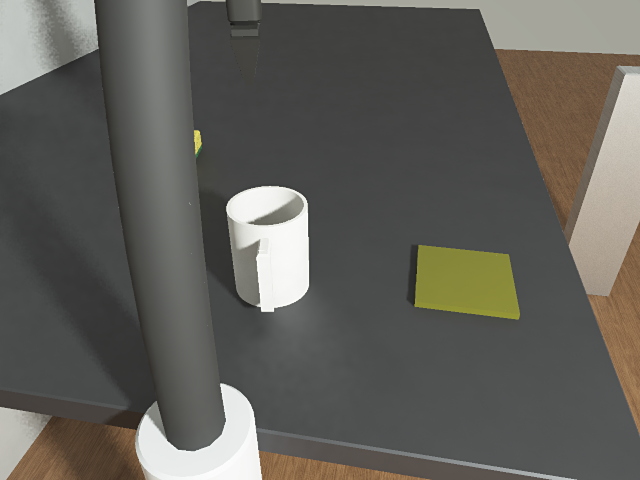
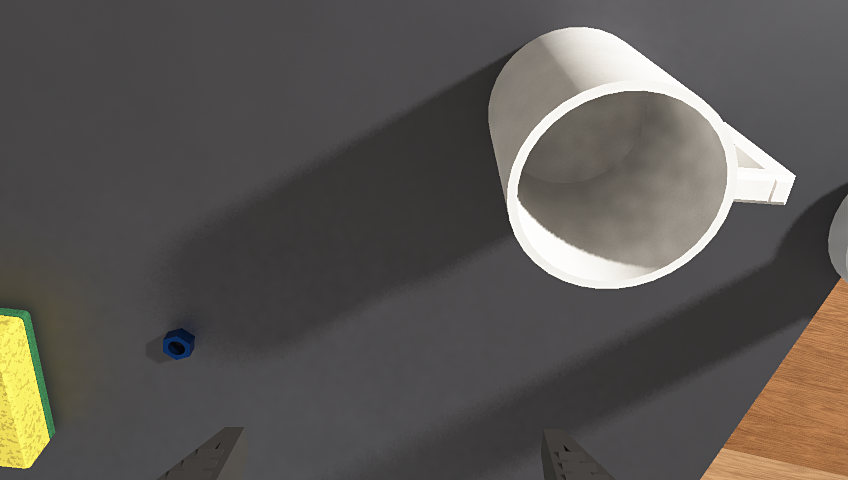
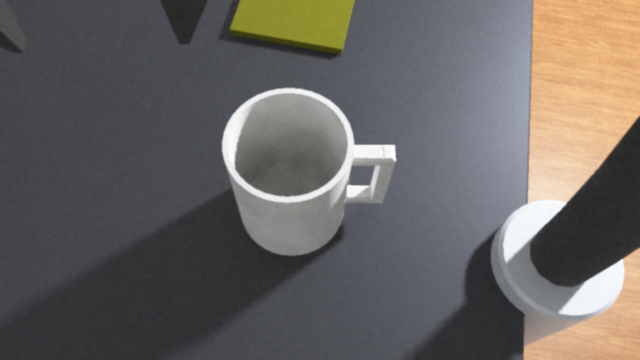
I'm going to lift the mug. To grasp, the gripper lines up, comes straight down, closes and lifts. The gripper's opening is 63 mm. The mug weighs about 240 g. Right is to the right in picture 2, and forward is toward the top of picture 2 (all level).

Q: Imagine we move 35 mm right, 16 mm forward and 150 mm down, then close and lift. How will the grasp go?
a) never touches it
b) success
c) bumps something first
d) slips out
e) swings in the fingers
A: b

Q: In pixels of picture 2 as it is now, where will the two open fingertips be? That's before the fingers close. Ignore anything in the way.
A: (424, 137) and (578, 136)

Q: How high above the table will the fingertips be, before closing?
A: 57 mm

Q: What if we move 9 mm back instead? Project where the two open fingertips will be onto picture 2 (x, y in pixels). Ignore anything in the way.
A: (252, 469) and (538, 472)
